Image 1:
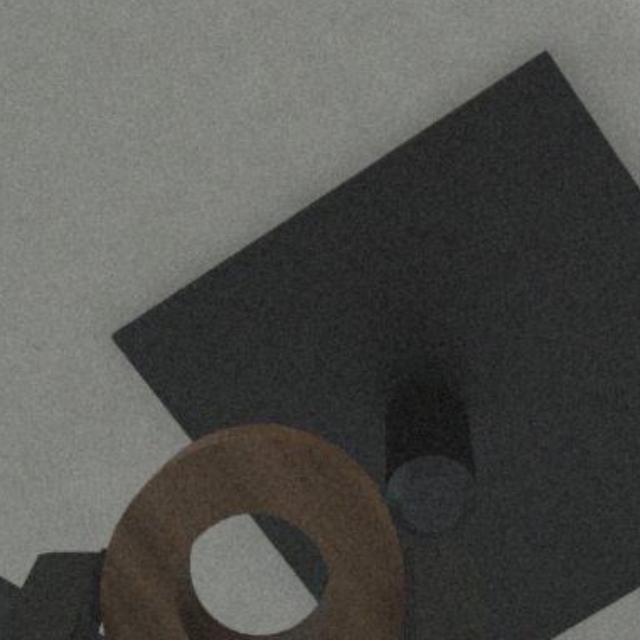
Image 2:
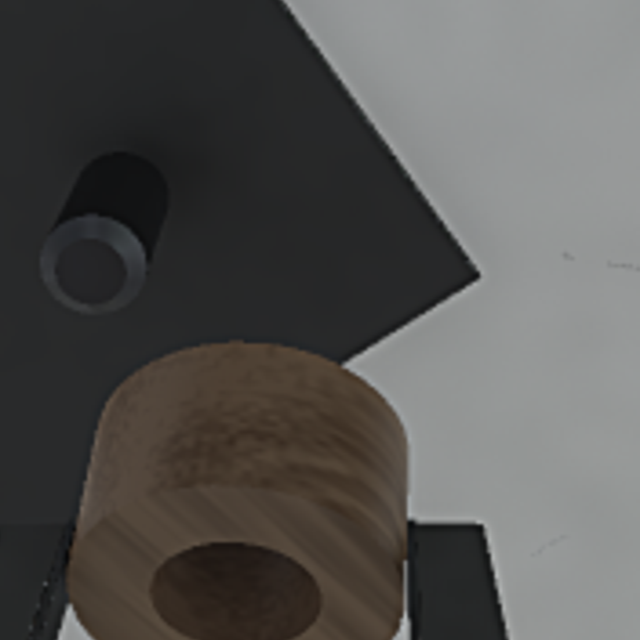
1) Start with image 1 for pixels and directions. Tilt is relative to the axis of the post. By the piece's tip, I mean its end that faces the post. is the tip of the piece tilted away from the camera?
yes
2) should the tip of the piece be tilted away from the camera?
no
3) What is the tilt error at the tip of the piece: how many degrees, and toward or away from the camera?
21° away from the camera
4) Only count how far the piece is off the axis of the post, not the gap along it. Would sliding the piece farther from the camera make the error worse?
No
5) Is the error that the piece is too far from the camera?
No
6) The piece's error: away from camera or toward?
Toward the camera.
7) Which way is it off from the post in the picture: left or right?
Left
